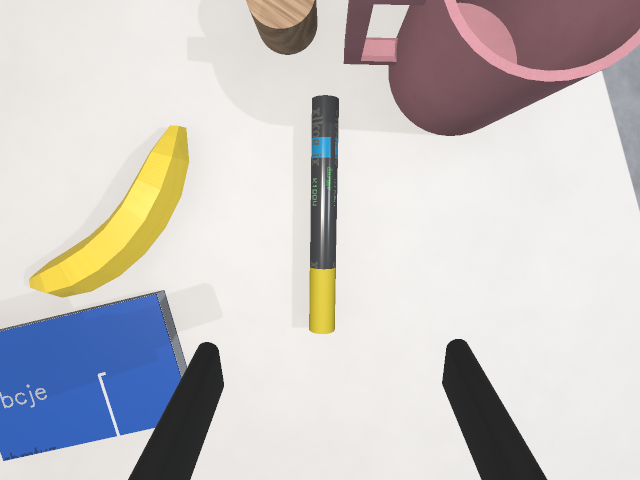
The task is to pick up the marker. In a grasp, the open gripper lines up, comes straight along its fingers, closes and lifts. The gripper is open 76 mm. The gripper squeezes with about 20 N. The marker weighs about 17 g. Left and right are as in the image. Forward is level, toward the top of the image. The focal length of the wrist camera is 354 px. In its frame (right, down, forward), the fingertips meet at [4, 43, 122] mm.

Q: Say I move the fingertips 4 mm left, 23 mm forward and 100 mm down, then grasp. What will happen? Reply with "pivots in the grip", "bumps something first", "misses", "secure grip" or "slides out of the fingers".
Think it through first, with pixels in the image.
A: Open fingertips: [263, 255] and [386, 253]
Their height above the table: 7 mm
Way in: clear.
The fingers overlap it by 12 mm from their tips.
Width at the pads: 15 mm
Once gripped, the pads press on it head-on.
Weight: about 17 g
Center of mass: [323, 218]
The pads can hold that.
Answer: secure grip

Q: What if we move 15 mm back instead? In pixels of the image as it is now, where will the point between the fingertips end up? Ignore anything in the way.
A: [331, 405]

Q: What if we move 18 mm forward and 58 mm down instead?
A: [330, 278]

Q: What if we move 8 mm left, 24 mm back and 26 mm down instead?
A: [312, 388]

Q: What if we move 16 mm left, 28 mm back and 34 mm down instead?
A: [294, 388]

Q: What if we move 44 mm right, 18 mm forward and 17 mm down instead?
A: [444, 300]

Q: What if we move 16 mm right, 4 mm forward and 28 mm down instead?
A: [368, 324]

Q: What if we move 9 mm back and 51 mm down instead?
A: [330, 333]

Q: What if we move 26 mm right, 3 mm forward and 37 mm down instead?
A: [389, 320]
